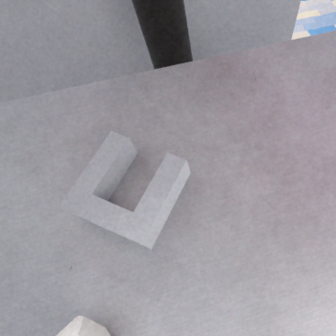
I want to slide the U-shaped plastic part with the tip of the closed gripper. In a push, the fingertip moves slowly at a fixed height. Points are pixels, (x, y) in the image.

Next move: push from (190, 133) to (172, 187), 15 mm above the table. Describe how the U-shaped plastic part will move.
It slides, and turns clockwise by about 20° (seen from above).
